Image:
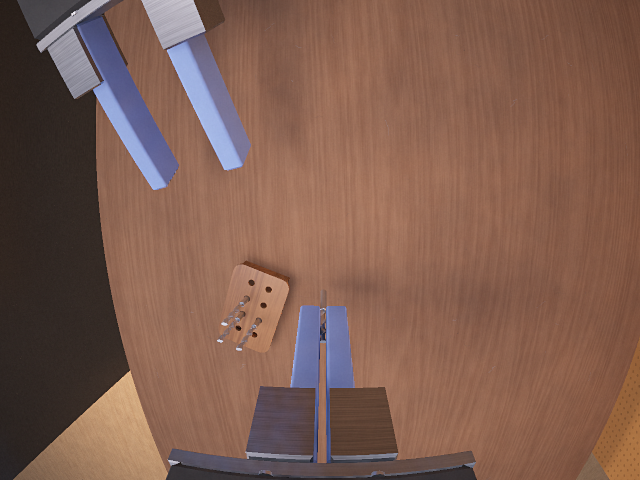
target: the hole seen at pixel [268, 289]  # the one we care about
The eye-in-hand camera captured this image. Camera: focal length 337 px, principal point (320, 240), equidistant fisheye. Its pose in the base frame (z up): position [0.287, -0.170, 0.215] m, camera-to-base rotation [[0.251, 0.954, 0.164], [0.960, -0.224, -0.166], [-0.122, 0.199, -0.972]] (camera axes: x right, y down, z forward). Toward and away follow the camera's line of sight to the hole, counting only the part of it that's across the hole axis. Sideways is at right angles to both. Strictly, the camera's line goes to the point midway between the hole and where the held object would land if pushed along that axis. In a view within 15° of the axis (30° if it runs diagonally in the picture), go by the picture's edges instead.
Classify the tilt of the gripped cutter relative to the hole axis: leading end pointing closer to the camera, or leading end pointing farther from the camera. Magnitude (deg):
closer, 3°
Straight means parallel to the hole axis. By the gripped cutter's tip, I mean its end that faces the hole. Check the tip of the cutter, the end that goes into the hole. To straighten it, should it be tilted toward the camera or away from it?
Away from it
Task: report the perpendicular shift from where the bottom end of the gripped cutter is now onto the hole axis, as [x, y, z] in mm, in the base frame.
[-9.1, -38.4, 0.0]
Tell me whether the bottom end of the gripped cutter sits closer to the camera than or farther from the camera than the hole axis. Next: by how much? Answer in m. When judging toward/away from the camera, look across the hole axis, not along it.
closer, 0.0195 m
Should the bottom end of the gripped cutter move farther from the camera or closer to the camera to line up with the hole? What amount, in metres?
farther, 0.0195 m
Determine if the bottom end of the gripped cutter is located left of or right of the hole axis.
right
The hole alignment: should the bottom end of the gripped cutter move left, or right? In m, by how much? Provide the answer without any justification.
left, 0.0343 m
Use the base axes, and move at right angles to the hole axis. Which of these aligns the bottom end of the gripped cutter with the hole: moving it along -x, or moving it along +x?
-x
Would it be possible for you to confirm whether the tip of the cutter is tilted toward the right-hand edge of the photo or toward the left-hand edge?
It is tilted toward the left-hand edge.
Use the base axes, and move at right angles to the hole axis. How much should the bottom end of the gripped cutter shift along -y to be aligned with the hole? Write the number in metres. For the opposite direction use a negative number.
0.0384
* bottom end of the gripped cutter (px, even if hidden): (323, 291)
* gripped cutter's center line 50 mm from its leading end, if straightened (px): (313, 323)
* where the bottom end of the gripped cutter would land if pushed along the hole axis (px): (323, 291)
